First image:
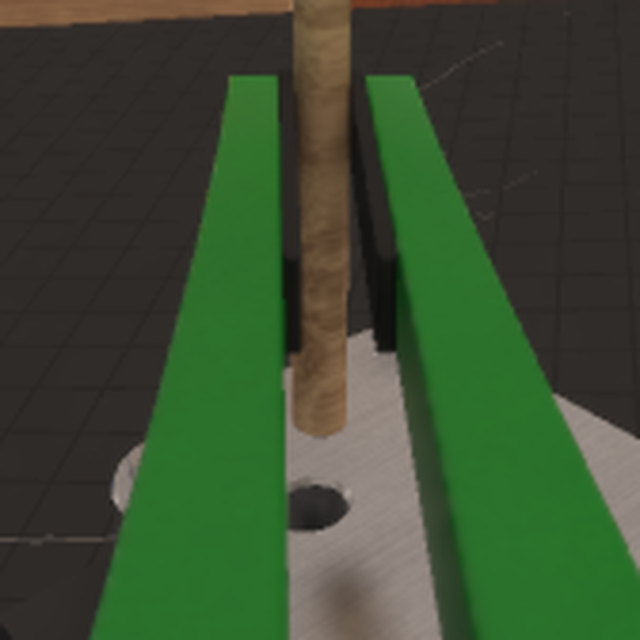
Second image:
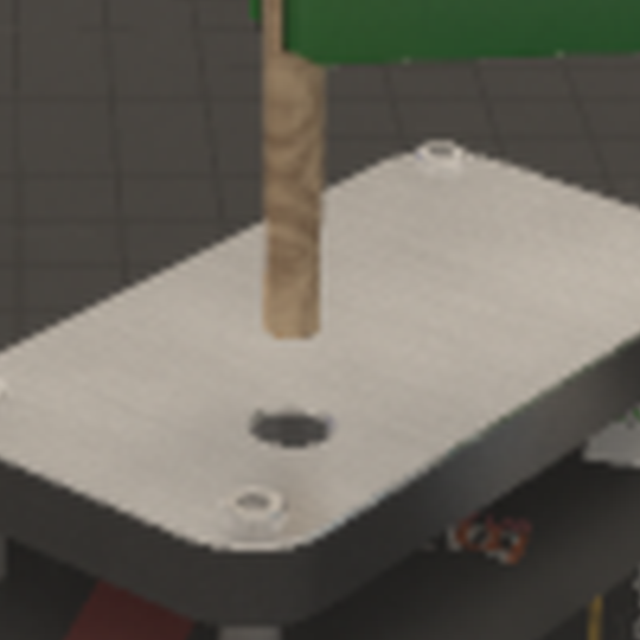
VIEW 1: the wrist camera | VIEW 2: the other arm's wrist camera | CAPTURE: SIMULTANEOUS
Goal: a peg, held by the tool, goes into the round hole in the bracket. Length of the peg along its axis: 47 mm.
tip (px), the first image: [319, 422]
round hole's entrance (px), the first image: [309, 503]
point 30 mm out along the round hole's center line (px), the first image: [269, 200]
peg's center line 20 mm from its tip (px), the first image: [320, 217]
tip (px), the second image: [291, 331]
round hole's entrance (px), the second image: [291, 425]
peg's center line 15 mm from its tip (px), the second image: [293, 164]
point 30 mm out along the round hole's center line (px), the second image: [304, 107]
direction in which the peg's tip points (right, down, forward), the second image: [-0.02, 0.97, 0.23]
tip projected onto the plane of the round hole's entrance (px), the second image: [288, 415]
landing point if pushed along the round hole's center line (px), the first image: [329, 503]
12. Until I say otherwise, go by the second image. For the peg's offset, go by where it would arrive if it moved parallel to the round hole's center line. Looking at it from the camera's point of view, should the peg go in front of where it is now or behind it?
front
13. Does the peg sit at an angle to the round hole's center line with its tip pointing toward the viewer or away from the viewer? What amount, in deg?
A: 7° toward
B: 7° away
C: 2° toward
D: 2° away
A
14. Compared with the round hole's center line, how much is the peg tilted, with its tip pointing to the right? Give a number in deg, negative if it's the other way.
+2
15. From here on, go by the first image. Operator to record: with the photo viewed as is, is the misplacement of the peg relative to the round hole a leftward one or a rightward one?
Rightward
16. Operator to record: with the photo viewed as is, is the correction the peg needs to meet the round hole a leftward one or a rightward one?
Leftward
